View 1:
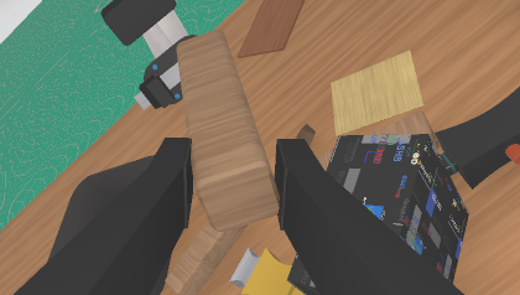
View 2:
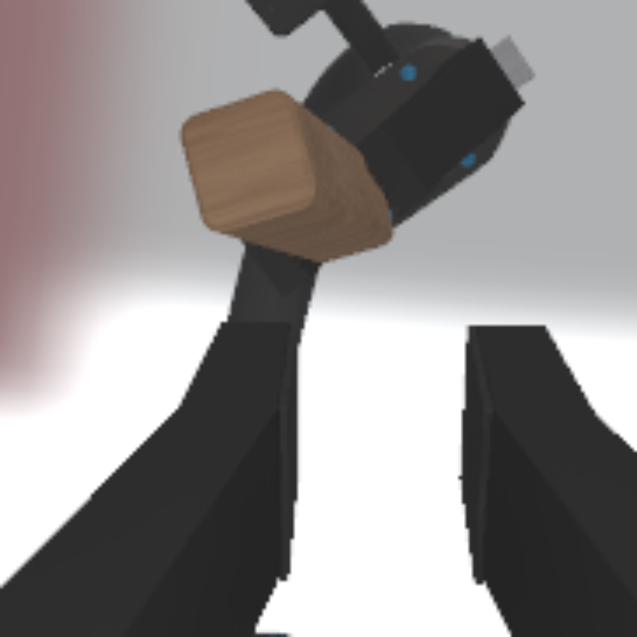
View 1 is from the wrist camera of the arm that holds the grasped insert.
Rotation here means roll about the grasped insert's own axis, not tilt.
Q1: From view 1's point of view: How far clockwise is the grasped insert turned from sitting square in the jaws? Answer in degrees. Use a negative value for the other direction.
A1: -17

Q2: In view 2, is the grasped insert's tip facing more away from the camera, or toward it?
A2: Toward

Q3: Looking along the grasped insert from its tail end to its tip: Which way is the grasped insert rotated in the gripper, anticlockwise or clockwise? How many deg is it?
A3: Anticlockwise, 17 degrees
